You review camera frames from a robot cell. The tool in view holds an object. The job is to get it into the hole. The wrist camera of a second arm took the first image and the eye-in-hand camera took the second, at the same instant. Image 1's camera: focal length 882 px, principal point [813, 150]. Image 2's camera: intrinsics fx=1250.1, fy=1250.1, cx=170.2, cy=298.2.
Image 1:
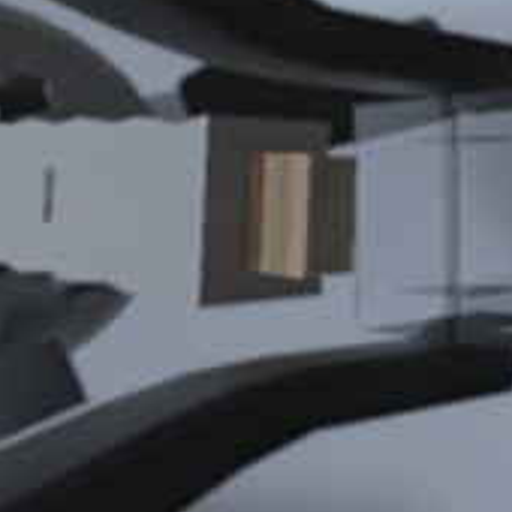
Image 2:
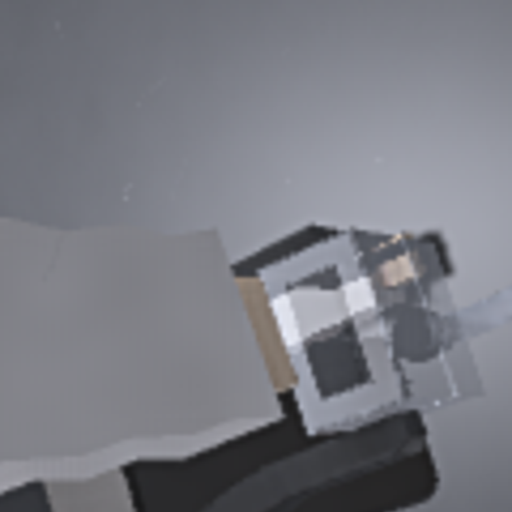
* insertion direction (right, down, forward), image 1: [0.85, -0.04, -0.52]
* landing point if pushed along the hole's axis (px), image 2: [310, 339]
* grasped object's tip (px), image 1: [332, 215]
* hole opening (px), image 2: [327, 332]
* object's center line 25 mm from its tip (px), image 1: [205, 205]
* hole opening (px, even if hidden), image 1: [418, 214]
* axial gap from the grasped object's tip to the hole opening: 11 mm
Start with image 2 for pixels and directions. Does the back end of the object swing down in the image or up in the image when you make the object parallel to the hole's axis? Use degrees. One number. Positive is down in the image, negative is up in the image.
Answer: -3
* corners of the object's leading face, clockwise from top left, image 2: [226, 297], [262, 280], [299, 382], [261, 398]
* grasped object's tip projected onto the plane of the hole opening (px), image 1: [396, 215]
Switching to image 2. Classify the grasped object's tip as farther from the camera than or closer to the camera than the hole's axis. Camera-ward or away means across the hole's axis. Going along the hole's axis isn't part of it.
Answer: farther
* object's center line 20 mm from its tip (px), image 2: [150, 348]
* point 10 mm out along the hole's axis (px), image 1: [357, 214]
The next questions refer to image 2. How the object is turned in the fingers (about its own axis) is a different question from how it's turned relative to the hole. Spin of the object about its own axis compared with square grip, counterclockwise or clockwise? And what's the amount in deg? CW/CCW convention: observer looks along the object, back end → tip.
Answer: 19° counterclockwise
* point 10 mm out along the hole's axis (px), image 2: [282, 331]
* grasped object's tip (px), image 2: [261, 339]
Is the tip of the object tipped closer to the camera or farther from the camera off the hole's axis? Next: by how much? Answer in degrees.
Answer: 0°
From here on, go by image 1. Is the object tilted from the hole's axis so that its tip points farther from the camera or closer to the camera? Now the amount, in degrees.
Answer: 1° farther
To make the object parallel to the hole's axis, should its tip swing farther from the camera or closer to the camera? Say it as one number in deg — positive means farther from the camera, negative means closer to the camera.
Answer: -1
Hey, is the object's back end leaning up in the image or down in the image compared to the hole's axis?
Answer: up
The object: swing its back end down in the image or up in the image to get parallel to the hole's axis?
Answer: down
